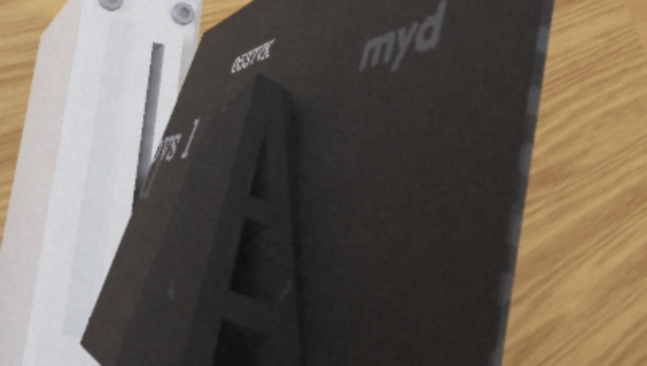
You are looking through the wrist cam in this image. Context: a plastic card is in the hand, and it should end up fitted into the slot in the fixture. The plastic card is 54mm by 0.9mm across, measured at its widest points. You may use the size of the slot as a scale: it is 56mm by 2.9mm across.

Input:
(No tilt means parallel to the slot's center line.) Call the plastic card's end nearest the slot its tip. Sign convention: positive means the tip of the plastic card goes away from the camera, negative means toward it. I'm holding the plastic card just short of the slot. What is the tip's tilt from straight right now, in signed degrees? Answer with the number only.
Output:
3
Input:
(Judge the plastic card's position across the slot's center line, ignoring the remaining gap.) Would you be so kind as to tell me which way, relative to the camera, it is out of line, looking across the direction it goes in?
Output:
Toward the camera
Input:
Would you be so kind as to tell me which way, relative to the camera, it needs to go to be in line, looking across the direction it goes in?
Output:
Away from the camera
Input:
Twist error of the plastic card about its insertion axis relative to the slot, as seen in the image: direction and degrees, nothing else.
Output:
clockwise 16°
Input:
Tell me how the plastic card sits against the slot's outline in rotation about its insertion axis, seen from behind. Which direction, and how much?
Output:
Clockwise, 16 degrees
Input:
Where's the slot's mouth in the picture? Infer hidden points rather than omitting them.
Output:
(142, 172)
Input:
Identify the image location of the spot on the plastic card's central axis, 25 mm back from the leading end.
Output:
(197, 166)
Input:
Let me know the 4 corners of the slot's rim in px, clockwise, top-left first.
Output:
(152, 42), (165, 44), (131, 322), (117, 322)
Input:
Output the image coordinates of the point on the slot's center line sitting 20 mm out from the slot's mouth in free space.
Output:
(175, 167)
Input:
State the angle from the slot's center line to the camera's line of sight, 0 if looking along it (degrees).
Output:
17
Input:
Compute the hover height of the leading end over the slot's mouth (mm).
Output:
25.8
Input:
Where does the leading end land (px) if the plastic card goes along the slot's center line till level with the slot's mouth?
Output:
(110, 179)
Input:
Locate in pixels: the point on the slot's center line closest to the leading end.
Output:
(186, 165)
